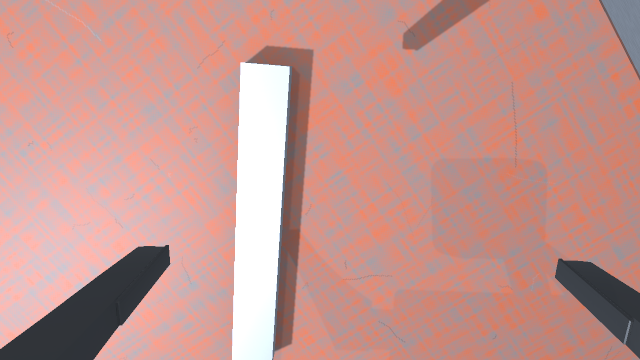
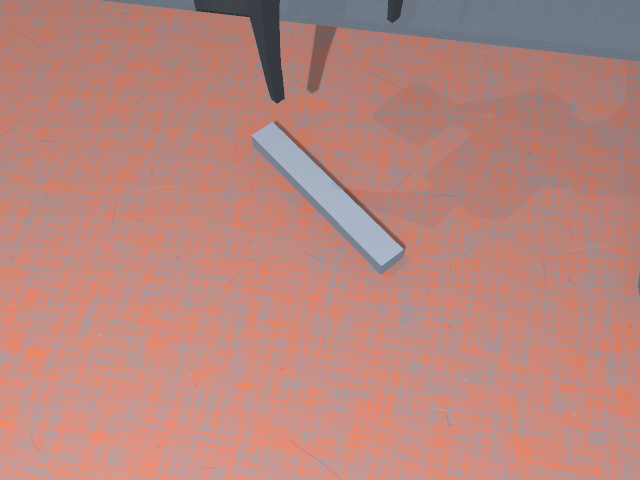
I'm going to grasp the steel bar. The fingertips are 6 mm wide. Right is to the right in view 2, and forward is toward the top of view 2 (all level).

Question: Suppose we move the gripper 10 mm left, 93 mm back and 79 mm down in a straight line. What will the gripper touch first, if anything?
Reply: Nothing
